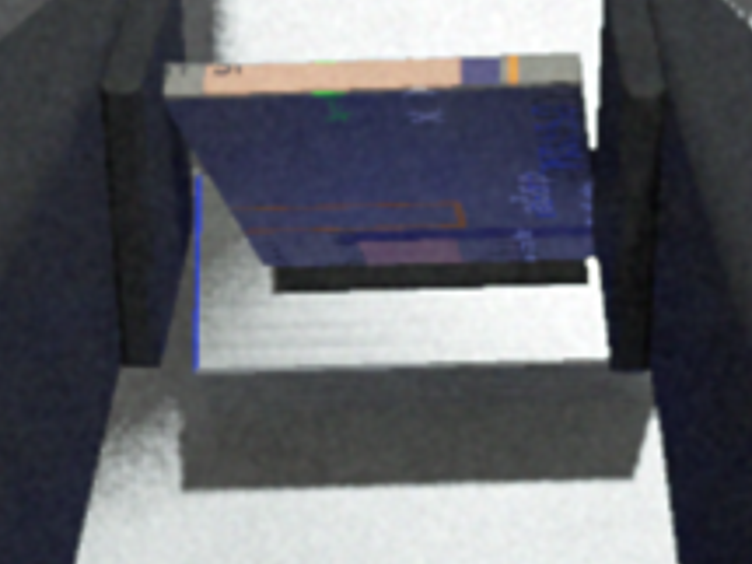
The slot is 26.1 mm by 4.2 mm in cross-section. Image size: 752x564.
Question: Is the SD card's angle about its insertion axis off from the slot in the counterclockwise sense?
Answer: No.

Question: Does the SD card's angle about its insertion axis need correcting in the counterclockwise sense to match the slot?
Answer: Yes.

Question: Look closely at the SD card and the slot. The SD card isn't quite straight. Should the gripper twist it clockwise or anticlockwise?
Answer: anticlockwise

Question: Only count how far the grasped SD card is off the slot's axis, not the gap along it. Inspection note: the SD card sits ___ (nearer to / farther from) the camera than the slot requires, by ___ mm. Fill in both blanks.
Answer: Nearer to, 7.1 mm

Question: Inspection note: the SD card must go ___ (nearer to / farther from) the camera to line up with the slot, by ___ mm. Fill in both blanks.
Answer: Farther from, 7.1 mm

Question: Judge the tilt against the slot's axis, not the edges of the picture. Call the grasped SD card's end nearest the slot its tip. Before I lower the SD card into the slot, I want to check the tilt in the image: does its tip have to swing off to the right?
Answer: No

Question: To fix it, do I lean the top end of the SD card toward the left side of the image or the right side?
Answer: Right side

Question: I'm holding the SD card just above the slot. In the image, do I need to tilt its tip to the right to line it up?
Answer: No
